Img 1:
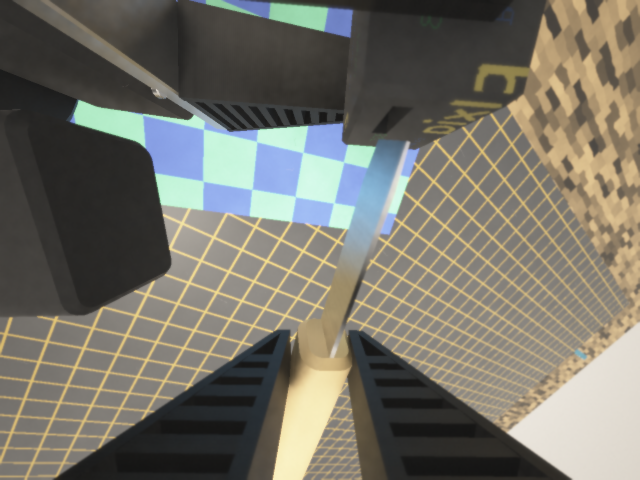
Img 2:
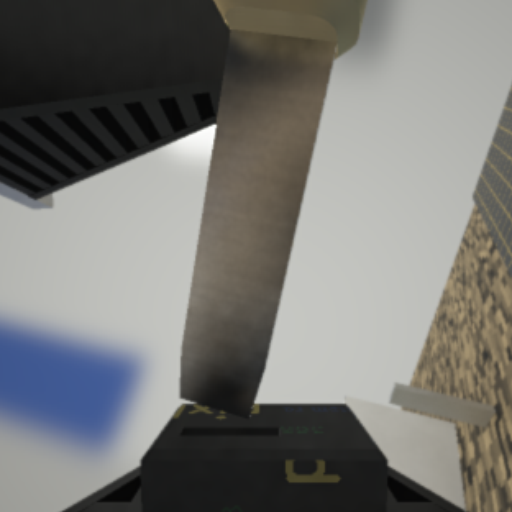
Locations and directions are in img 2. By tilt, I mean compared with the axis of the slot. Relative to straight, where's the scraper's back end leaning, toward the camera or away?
It's leaning toward the camera.

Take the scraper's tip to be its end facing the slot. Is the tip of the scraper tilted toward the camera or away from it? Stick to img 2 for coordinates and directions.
away

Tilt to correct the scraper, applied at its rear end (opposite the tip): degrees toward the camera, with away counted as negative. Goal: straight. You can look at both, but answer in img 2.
-11°

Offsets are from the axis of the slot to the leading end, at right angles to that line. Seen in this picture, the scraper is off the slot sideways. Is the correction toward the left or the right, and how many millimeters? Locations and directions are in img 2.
Toward the right, 2 mm

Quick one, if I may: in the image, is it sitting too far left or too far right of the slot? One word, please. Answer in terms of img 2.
left

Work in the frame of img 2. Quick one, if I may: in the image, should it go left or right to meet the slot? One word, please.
right

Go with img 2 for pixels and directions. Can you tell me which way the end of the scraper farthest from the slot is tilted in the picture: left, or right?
Right

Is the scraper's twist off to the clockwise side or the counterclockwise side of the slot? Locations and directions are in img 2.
clockwise

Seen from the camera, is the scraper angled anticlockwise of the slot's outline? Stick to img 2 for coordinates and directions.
No

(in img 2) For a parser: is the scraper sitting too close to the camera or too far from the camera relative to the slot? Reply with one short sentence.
It is too far from the camera.

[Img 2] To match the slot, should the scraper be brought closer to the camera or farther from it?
Closer

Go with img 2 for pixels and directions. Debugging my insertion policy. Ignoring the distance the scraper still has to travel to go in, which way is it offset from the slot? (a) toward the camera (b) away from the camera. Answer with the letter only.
b

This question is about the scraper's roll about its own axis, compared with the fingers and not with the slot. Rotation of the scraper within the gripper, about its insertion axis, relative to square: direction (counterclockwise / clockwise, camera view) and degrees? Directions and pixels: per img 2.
clockwise, 10°
